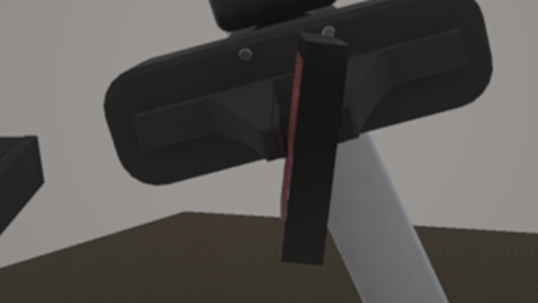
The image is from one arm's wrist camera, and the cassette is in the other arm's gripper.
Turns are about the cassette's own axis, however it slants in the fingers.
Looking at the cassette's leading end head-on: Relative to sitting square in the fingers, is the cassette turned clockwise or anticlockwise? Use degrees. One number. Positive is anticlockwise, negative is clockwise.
-21
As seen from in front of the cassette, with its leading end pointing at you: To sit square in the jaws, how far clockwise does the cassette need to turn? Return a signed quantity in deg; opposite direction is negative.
-21
